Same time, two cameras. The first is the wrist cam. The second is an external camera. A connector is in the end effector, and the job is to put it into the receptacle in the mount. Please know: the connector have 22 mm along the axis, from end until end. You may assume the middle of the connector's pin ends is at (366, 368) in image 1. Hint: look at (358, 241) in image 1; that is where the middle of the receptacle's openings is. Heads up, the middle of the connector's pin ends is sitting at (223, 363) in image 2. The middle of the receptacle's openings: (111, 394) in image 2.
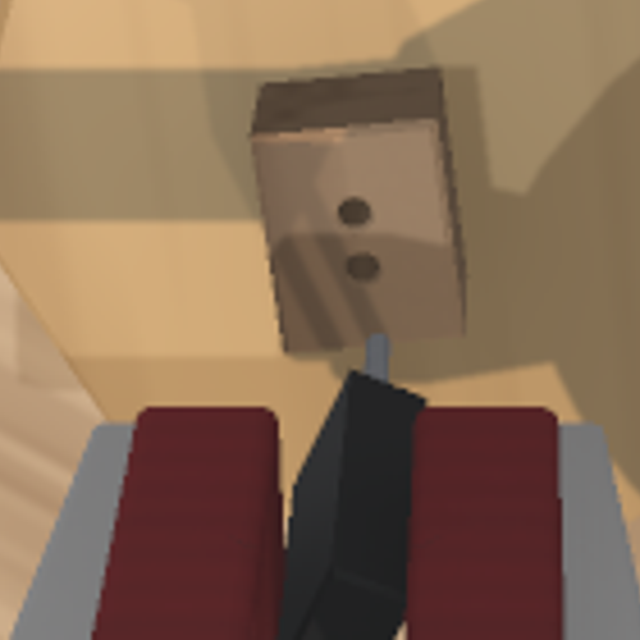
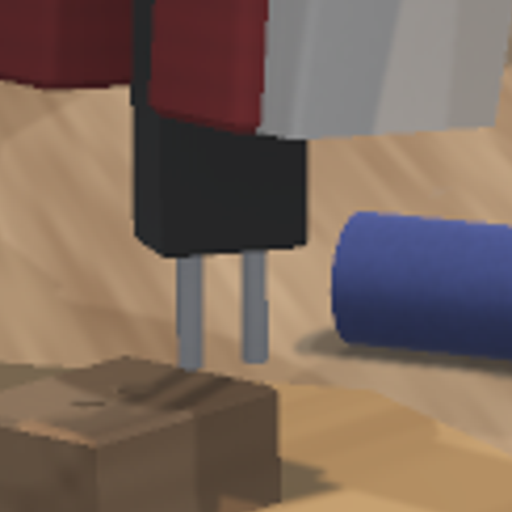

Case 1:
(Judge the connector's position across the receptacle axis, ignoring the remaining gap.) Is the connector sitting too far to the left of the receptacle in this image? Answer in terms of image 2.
No
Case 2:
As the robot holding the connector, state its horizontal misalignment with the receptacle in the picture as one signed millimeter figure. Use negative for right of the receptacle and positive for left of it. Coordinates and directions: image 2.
-5.7 mm
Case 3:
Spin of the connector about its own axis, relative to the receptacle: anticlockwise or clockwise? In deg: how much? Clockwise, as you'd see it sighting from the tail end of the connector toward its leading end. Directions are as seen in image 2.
30° clockwise
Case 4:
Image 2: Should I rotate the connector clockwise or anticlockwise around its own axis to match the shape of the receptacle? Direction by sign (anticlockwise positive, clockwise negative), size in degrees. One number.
+30
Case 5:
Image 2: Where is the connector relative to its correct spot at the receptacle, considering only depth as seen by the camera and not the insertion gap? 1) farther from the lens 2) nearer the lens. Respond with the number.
1
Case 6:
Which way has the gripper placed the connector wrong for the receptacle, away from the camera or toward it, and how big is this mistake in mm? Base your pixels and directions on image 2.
Away from the camera, 5.7 mm.
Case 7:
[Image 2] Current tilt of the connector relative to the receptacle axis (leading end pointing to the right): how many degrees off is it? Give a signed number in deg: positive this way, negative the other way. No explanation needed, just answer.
0
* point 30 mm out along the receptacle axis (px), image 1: (319, 616)
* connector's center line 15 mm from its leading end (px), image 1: (350, 545)
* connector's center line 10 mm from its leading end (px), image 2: (220, 175)
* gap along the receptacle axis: 0.1 mm
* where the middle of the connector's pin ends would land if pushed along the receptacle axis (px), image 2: (223, 366)
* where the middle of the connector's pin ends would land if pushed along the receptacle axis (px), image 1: (366, 366)
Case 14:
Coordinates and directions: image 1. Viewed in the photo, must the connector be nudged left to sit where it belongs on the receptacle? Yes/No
Yes
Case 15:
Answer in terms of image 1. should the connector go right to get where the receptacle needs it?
no
